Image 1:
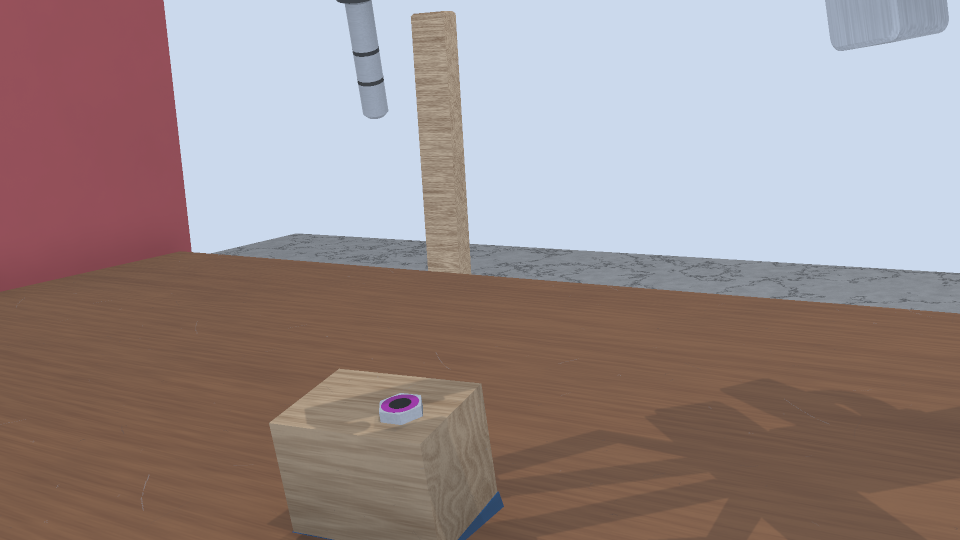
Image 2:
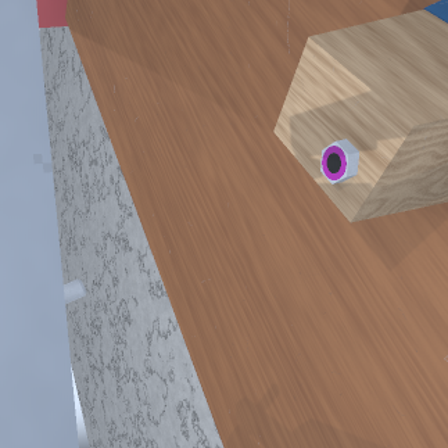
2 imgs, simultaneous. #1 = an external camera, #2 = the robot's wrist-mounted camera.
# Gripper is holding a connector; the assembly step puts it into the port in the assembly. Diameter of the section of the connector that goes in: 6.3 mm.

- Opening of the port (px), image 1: (400, 403)
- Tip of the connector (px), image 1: (376, 115)
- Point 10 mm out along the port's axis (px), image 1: (394, 372)
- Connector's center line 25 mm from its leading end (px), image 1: (360, 17)
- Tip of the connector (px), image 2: (83, 286)
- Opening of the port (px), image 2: (333, 163)
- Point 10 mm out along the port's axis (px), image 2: (303, 169)
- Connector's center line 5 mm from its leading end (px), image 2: (70, 292)
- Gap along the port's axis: 89 mm
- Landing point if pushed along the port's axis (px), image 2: (347, 230)
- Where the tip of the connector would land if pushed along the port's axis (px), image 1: (430, 433)
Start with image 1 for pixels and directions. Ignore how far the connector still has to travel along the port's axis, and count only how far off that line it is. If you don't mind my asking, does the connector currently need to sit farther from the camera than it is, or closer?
farther
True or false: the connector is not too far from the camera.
True
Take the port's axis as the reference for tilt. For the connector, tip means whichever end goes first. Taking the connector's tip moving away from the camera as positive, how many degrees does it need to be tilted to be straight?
-13°
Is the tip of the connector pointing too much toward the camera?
No
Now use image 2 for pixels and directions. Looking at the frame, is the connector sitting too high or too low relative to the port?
Too low
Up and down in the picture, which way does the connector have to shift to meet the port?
Up
